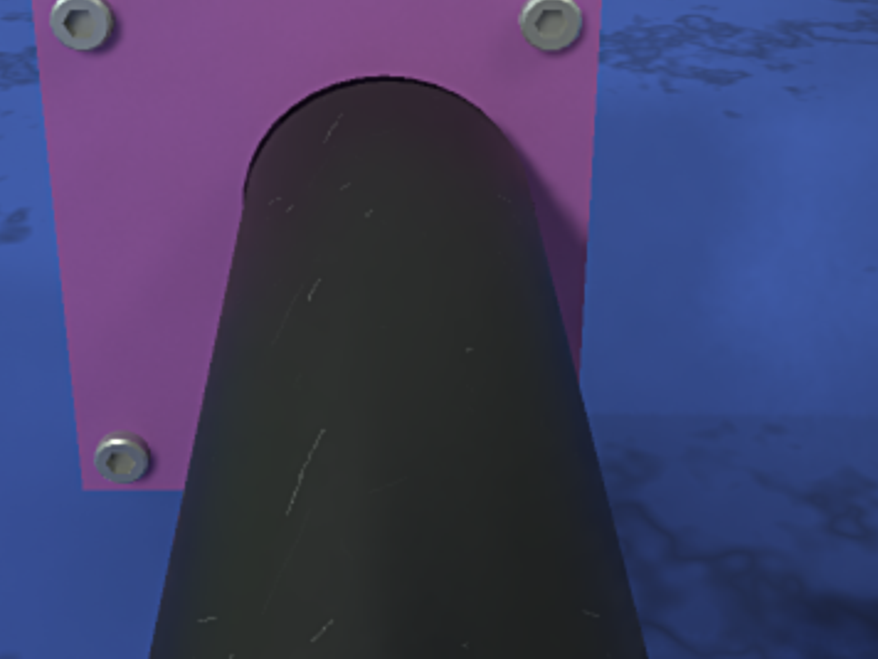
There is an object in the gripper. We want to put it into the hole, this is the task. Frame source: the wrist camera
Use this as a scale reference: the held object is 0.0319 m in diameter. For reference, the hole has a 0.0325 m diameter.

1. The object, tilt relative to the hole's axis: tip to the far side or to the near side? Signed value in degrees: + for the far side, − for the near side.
0

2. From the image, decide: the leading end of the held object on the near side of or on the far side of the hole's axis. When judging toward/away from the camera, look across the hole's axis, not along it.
near side

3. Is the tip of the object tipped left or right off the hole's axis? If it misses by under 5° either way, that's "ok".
ok

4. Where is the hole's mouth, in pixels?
(384, 208)

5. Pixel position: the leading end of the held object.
(388, 206)

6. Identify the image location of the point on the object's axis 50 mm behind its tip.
(394, 506)

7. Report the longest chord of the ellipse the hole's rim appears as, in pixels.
284 px

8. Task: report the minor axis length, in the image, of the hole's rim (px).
254 px

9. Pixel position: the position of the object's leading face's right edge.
(511, 208)

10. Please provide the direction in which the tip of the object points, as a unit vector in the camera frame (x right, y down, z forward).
[-0.02, -0.36, 0.93]

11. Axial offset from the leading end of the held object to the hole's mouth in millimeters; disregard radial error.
1.6 mm

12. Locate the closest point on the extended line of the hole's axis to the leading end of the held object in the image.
(384, 215)

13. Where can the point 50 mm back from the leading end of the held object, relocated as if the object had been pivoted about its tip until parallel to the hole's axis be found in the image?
(381, 504)

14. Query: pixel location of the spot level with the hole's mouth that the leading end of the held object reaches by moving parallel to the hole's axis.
(388, 200)
